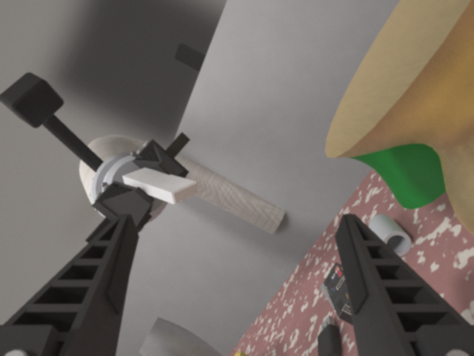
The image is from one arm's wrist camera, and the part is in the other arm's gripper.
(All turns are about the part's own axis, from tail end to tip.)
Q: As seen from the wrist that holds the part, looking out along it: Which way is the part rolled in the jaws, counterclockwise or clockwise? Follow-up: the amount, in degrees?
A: Counterclockwise, 30°
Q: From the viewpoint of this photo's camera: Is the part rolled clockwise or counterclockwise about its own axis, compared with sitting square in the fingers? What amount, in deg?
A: Clockwise, 30°
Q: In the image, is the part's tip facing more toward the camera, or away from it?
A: Toward
